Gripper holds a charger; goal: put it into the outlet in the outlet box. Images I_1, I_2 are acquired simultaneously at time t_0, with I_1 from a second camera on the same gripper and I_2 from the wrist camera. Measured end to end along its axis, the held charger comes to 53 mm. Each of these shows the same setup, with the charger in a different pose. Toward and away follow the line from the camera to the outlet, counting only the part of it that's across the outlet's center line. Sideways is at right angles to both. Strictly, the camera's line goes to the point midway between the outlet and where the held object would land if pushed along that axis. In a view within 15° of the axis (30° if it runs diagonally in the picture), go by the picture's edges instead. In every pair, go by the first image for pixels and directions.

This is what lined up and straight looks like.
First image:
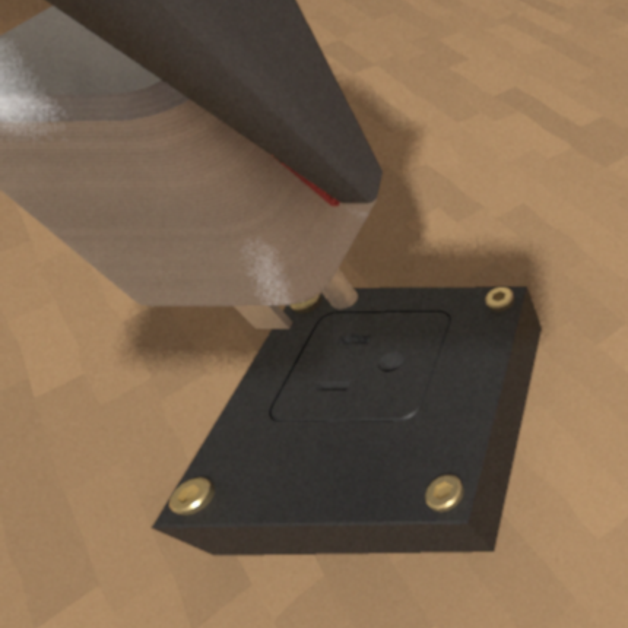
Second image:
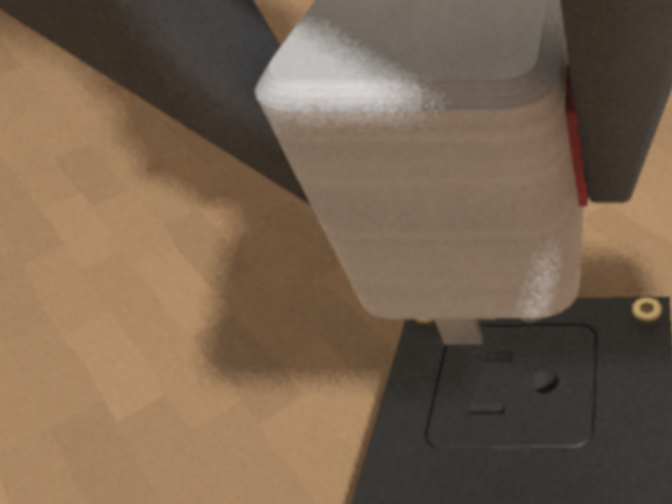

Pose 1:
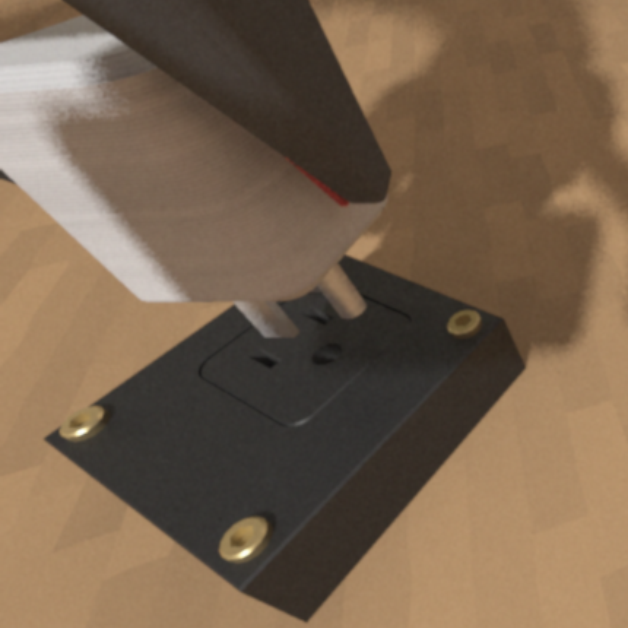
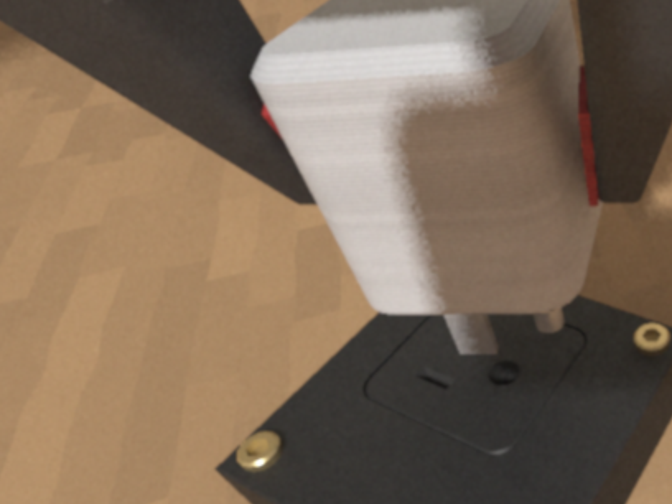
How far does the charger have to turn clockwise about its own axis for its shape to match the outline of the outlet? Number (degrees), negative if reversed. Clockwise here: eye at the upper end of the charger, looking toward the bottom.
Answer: 22
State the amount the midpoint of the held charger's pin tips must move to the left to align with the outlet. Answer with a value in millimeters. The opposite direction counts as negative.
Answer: 6.3

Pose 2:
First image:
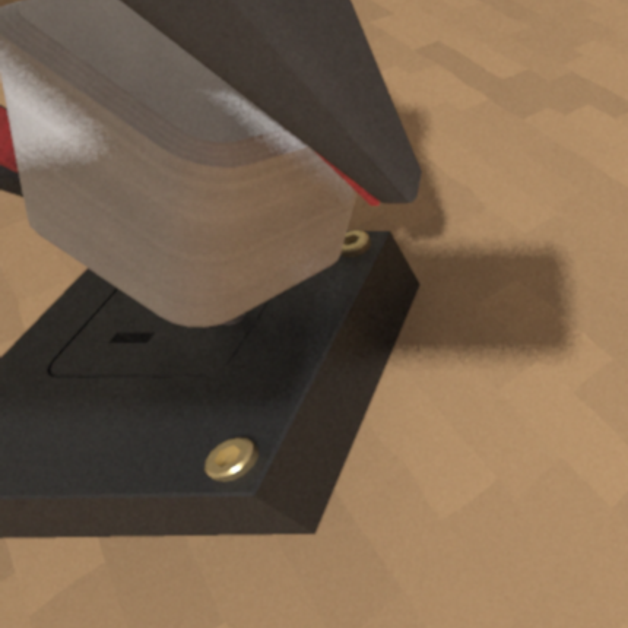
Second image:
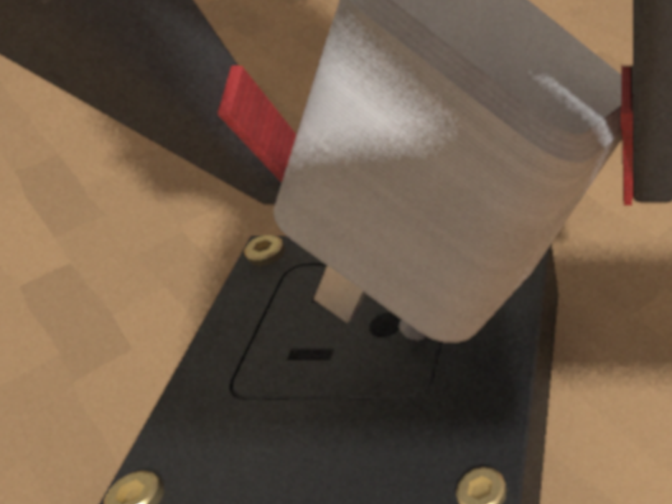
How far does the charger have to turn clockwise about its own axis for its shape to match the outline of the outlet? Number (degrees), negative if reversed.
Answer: -22
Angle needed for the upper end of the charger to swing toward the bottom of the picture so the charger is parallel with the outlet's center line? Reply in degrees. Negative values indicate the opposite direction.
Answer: 24
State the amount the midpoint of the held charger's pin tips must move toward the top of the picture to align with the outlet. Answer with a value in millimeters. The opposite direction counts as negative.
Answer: -4.0

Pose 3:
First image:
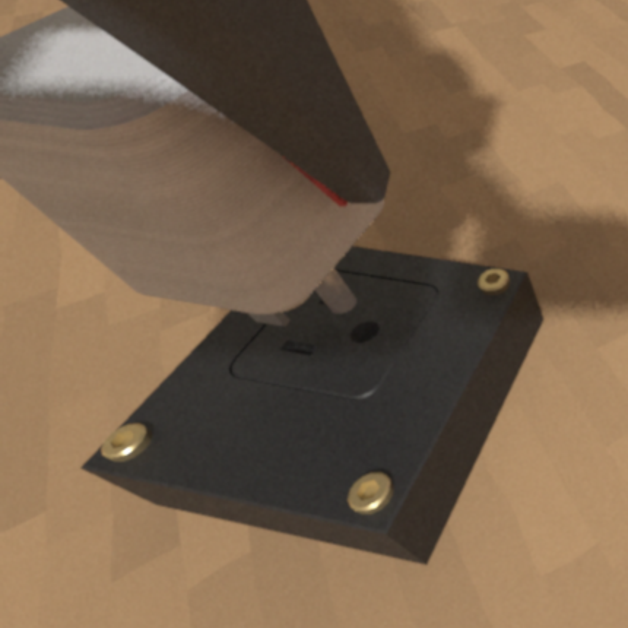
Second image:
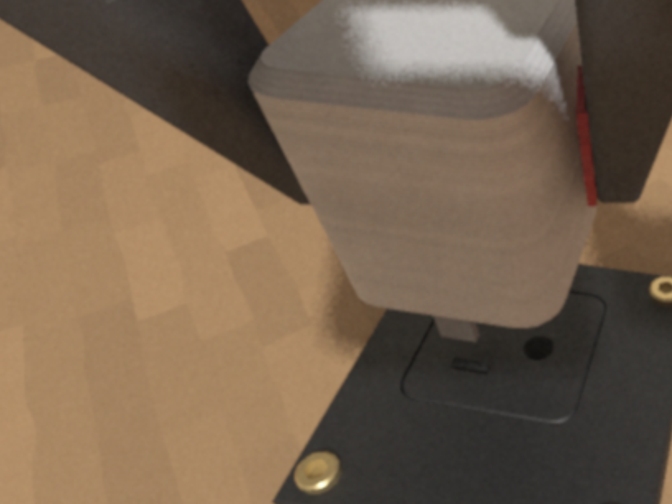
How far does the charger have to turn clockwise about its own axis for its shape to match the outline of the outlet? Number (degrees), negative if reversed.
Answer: 0
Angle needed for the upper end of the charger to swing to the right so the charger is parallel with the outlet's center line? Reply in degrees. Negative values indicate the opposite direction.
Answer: 0
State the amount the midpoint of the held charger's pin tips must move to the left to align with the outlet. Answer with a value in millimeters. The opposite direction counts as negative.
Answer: 0.0

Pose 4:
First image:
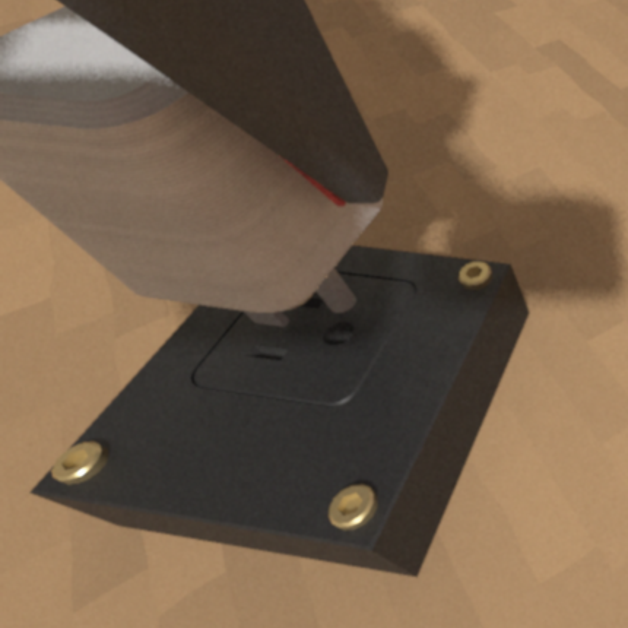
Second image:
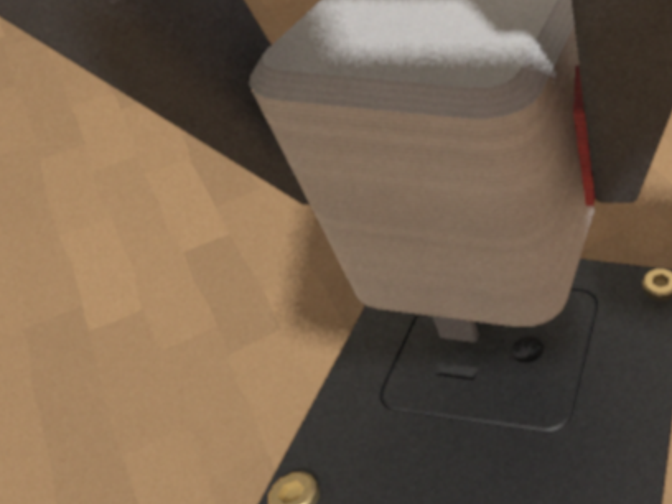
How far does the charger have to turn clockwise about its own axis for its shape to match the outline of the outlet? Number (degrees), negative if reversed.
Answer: -1
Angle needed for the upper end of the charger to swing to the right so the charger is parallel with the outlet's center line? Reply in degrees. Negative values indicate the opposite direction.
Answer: -1
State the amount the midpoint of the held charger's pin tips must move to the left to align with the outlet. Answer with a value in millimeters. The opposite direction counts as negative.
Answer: 4.2

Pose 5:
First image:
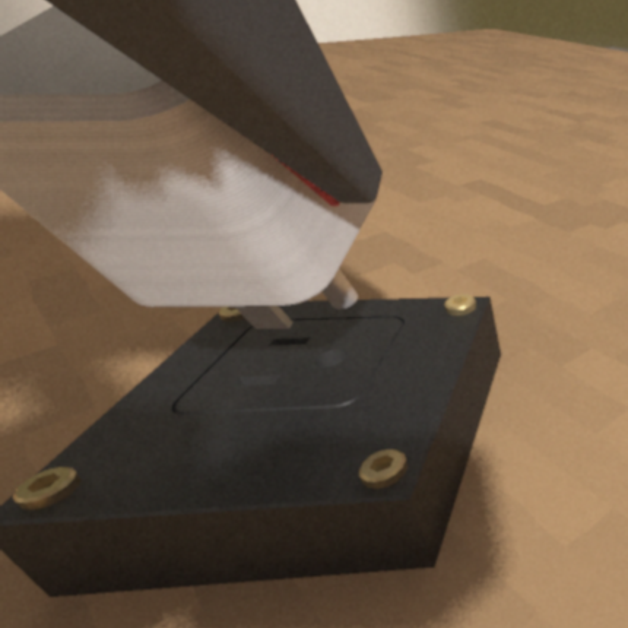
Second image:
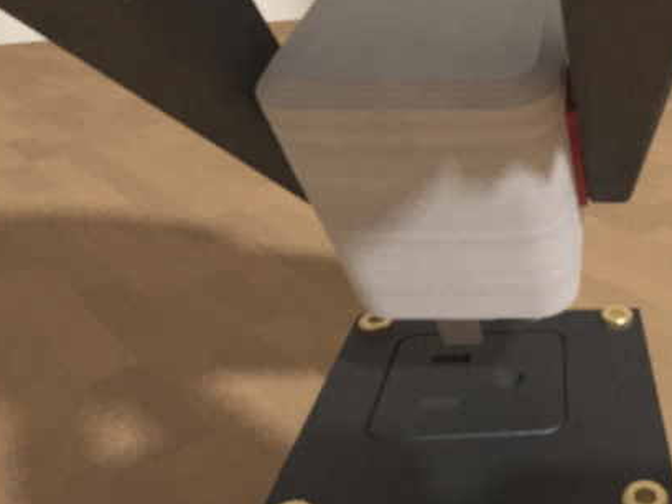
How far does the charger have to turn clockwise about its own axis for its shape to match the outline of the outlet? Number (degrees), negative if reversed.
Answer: -5
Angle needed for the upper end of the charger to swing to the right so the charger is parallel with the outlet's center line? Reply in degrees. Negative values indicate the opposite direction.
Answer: 13
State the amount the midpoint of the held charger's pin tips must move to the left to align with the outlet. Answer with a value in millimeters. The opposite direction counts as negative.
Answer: 6.1
